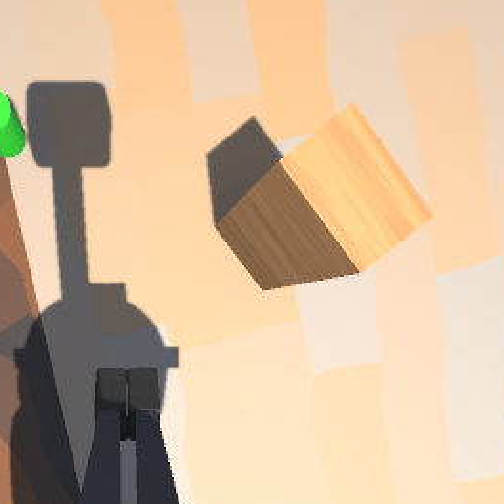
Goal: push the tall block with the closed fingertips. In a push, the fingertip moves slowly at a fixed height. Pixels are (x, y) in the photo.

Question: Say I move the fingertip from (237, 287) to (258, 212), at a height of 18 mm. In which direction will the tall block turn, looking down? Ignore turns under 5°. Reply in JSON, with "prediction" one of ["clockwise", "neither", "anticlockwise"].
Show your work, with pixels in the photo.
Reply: In the photo, it goes mostly up.
The center of mass is at (295, 222). Projected to the push's height, it's at (269, 236).
The push's line passes left of the center of mass.
Pushing up, left of the center of mass, turns it clockwise.
Answer: {"prediction": "clockwise"}
